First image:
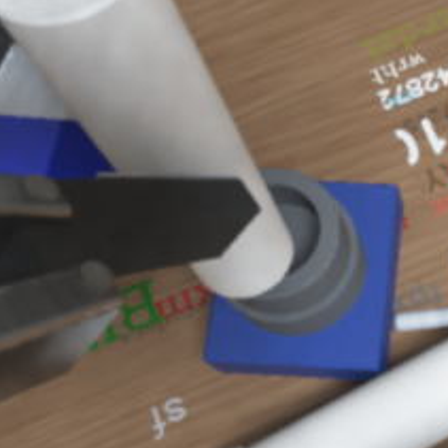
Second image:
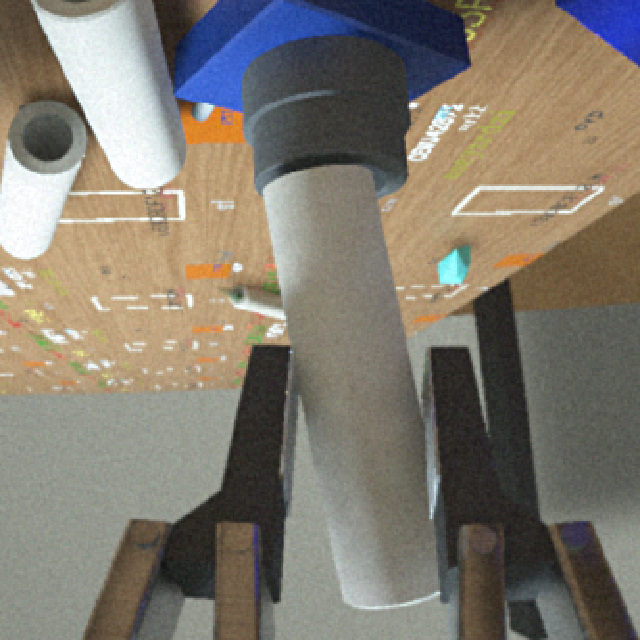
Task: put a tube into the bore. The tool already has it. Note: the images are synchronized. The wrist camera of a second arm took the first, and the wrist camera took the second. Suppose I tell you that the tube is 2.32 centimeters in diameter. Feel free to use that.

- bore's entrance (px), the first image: [269, 231]
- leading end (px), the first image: [244, 253]
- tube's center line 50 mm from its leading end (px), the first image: [160, 120]
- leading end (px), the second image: [317, 183]
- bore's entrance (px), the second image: [331, 184]
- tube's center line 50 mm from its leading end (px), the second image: [364, 421]
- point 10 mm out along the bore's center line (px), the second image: [335, 226]
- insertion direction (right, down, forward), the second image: [-0.10, -0.95, 0.29]
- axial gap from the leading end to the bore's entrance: 2.7 mm
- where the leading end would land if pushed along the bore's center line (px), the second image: [317, 172]
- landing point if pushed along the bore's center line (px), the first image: [248, 257]
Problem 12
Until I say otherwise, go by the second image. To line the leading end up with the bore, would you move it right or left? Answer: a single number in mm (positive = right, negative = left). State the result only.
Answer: 3.0
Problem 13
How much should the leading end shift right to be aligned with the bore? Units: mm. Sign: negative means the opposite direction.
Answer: 3.0
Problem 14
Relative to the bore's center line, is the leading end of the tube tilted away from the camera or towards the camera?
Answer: towards
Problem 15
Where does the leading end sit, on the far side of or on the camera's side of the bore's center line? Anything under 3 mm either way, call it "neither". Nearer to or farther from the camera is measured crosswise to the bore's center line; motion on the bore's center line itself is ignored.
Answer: camera's side
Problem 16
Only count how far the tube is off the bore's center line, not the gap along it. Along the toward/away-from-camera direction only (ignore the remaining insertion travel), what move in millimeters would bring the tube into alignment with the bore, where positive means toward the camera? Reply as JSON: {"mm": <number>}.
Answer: {"mm": -7.8}
